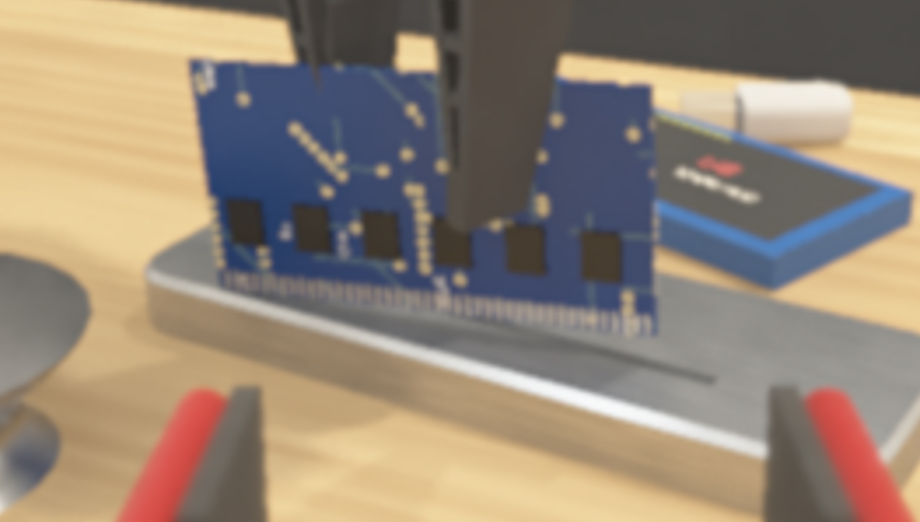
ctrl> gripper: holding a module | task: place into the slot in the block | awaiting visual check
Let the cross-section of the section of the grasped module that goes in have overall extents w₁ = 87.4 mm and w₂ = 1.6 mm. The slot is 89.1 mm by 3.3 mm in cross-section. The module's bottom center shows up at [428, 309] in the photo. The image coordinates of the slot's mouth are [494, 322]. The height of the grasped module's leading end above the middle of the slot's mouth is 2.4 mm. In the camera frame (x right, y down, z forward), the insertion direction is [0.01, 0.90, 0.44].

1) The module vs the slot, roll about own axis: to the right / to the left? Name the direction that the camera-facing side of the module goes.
Right
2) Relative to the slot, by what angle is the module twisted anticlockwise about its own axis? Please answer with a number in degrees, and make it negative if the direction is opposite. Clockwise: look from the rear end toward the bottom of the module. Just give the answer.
+10.4
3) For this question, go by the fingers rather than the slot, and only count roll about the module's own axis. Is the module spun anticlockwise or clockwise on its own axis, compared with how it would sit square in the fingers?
Anticlockwise
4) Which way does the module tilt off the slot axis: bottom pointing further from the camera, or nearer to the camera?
Nearer
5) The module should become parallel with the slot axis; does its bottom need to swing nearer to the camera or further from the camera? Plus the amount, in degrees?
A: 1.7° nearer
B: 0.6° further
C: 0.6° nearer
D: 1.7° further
D
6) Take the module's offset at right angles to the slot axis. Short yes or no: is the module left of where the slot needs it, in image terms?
Yes
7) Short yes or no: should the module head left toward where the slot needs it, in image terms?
No
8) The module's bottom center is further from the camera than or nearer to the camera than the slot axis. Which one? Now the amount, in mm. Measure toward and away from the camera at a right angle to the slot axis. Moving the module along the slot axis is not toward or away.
Further, 1.3 mm
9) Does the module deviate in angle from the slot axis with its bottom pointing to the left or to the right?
Right
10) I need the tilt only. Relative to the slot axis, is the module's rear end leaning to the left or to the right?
Left
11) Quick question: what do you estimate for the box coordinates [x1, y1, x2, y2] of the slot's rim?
[299, 269, 716, 385]
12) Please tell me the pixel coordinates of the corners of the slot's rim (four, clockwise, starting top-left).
[299, 275], [309, 269], [716, 376], [708, 385]
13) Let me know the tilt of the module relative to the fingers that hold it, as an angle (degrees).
4.4°
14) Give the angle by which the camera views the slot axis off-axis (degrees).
62.4°
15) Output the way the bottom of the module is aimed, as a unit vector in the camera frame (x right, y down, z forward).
[0.05, 0.91, 0.42]
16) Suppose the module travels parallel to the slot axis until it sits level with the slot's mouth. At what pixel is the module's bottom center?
[429, 321]
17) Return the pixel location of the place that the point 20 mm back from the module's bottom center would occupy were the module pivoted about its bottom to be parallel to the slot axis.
[425, 210]
